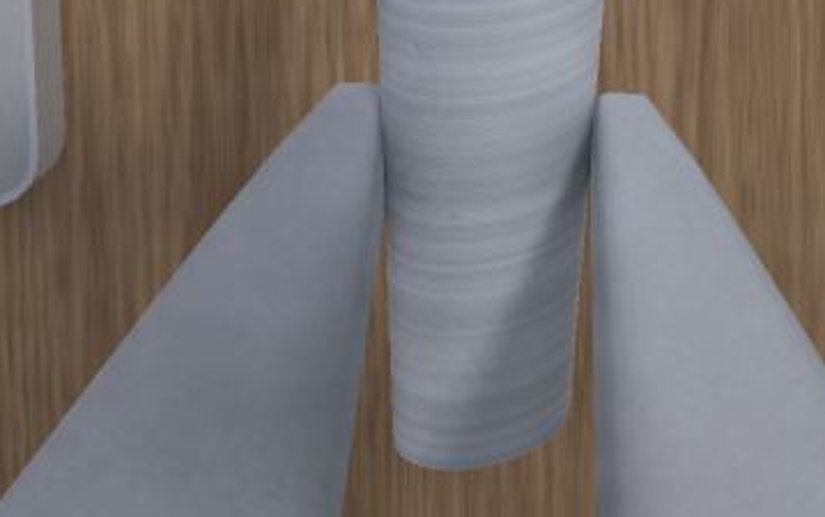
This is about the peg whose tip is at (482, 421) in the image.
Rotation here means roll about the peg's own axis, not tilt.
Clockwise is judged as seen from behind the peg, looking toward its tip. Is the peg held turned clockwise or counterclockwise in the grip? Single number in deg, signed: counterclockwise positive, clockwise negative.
18
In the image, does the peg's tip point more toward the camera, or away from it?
Away
